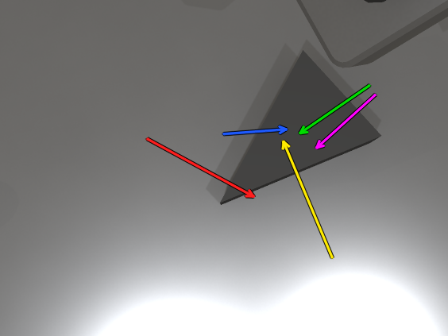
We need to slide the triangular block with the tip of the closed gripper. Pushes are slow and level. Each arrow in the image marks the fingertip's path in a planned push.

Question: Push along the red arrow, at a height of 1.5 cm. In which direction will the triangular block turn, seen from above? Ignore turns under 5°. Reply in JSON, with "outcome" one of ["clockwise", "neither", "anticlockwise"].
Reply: {"outcome": "anticlockwise"}

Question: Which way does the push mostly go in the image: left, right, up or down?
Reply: right

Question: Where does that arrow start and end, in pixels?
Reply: From (147, 138) to (253, 196)
